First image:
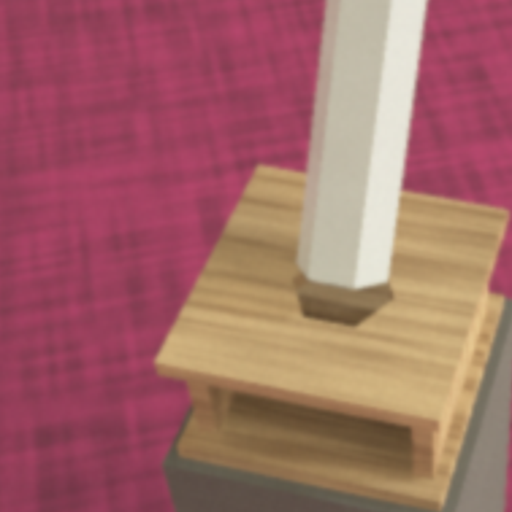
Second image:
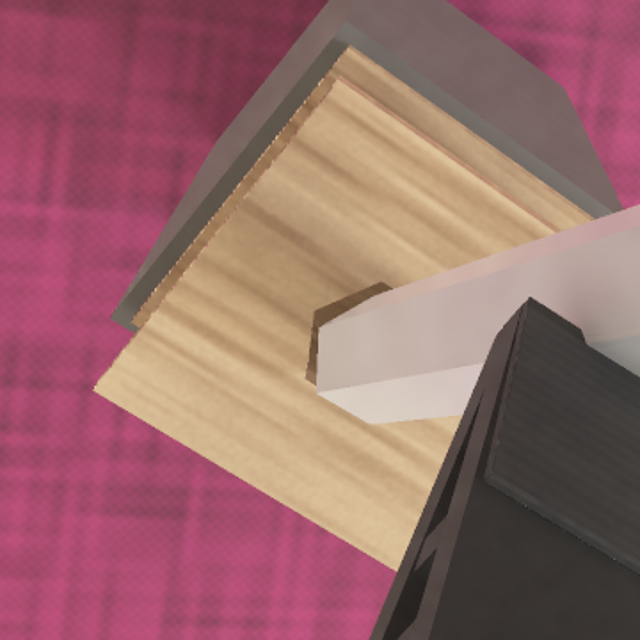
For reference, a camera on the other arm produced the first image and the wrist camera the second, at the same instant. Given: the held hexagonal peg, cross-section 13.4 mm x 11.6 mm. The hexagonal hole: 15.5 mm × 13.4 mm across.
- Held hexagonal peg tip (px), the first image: [341, 274]
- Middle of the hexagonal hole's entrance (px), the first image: [343, 288]
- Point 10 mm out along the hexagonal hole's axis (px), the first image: [339, 240]
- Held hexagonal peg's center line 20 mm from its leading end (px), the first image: [358, 139]
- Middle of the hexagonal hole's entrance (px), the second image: [372, 348]
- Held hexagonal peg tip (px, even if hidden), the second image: [371, 359]
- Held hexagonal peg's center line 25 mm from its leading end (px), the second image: [451, 341]
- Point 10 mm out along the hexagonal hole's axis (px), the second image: [369, 385]
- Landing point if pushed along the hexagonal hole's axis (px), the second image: [372, 349]
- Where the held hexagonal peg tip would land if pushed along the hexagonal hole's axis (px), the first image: [342, 288]
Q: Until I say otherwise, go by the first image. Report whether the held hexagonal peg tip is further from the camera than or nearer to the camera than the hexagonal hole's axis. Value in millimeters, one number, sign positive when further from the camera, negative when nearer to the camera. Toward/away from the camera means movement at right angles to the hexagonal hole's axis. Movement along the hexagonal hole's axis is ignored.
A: 0.0
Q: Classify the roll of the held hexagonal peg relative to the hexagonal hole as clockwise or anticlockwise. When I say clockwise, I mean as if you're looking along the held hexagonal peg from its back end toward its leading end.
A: Anticlockwise
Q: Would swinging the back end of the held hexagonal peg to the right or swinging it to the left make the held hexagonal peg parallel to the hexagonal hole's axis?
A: Left
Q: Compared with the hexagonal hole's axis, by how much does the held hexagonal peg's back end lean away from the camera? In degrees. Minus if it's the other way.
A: 29
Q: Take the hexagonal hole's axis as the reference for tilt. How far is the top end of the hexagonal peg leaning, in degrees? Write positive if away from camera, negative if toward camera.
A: +29°
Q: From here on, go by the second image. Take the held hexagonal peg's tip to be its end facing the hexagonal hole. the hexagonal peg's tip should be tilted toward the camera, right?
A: yes
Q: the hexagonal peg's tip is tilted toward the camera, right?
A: no
